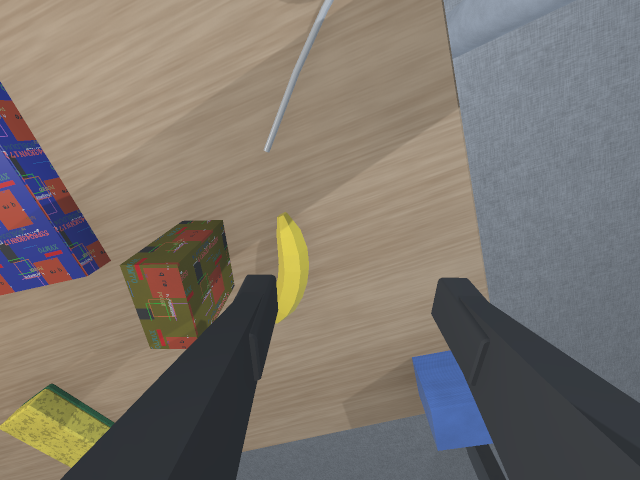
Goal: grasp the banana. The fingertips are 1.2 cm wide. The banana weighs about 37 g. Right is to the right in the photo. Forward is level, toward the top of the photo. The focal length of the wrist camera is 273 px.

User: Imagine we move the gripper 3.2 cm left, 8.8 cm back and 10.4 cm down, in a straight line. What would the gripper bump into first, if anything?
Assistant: Nothing

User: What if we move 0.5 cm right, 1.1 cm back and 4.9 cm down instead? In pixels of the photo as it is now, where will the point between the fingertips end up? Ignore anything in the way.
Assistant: (354, 255)

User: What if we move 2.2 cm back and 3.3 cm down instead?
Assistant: (345, 292)
